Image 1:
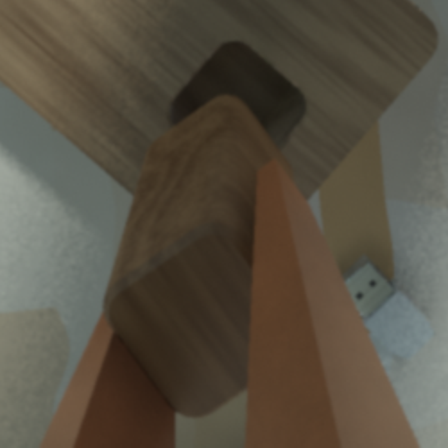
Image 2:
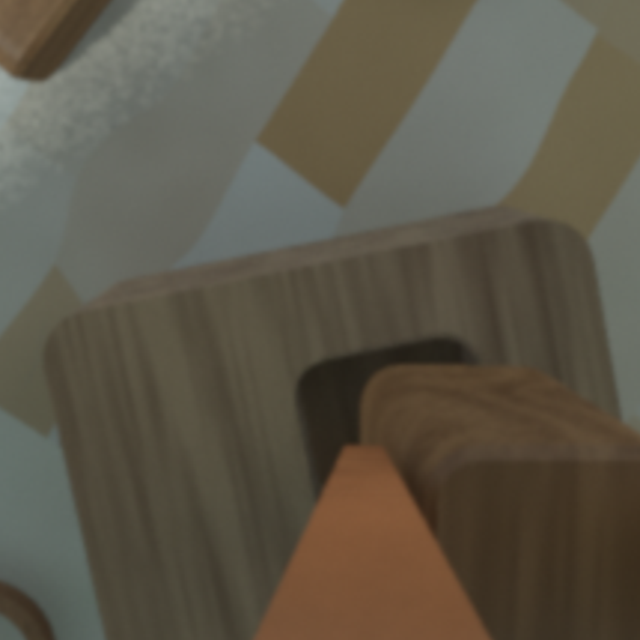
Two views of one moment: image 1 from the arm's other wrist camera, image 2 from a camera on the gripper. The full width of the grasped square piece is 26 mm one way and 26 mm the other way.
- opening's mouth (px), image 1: (238, 110)
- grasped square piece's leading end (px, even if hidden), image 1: (219, 164)
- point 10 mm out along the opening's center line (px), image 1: (239, 127)
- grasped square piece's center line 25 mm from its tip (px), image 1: (212, 231)
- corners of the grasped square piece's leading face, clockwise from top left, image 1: (145, 151), (231, 91), (295, 177), (208, 237)
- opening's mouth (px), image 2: (397, 440)
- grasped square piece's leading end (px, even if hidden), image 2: (457, 463)
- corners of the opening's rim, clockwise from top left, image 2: (287, 368), (472, 331), (505, 511), (324, 548)
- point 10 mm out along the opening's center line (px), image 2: (402, 456)
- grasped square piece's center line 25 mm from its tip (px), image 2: (499, 514)
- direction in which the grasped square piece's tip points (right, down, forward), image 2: [-0.11, -0.11, 0.99]
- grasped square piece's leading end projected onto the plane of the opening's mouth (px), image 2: (442, 433)
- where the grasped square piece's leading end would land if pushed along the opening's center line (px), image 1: (219, 130)
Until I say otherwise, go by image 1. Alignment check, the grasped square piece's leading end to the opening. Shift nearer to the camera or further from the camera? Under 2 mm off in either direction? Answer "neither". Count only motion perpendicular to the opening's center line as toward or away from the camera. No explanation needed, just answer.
nearer
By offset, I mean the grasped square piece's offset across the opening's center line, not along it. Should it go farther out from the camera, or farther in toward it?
Farther in toward the camera, 4.6 mm.
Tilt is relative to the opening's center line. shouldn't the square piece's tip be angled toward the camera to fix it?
no
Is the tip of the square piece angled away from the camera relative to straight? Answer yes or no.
no
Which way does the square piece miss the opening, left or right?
left
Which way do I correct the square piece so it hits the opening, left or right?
right
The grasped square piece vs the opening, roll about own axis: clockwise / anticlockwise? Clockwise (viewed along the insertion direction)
clockwise
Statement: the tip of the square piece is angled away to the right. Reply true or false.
true
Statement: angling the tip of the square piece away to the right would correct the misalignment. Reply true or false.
false
